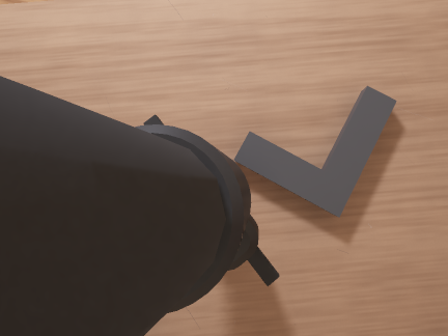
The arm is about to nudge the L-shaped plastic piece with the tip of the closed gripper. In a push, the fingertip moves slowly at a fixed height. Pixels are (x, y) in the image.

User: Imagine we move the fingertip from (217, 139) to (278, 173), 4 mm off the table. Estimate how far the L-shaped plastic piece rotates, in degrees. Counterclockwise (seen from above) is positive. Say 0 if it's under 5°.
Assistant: 21
